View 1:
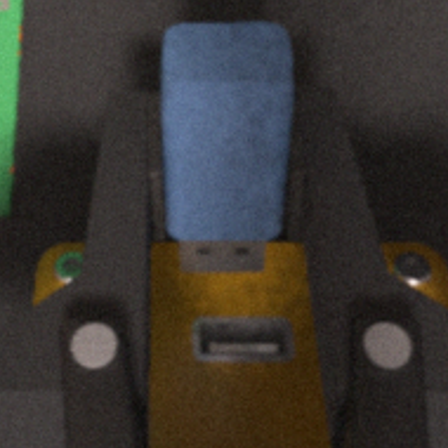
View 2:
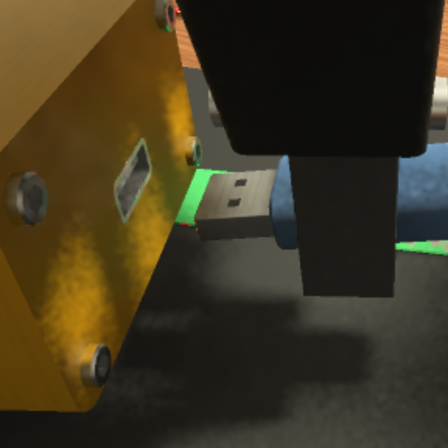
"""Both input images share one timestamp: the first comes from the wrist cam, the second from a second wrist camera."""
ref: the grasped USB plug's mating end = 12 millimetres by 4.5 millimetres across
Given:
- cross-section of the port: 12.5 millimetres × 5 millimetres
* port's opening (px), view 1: [242, 339]
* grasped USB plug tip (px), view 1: [221, 258]
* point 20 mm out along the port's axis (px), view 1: [244, 250]
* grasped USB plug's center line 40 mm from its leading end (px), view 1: [226, 81]
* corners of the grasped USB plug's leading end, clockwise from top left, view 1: [179, 244], [262, 244], [264, 272], [180, 272]
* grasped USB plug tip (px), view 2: [205, 206]
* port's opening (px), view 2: [133, 179]
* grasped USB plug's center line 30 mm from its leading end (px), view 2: [395, 193]
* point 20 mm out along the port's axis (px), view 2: [268, 181]
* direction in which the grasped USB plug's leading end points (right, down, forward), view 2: [-0.99, 0.06, 0.11]
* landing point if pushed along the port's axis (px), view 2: [149, 205]
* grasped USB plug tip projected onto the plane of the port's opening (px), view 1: [221, 296]
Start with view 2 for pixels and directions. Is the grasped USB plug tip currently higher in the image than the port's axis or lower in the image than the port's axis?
lower
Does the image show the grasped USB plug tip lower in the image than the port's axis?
yes
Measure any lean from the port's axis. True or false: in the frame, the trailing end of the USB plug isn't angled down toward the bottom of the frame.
True
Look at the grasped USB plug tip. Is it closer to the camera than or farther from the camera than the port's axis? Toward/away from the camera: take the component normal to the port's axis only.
farther
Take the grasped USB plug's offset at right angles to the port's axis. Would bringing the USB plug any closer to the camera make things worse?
No
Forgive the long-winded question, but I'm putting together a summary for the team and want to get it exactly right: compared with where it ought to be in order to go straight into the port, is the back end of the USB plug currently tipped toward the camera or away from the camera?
Toward
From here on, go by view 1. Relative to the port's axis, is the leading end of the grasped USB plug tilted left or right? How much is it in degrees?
left, 1 degree
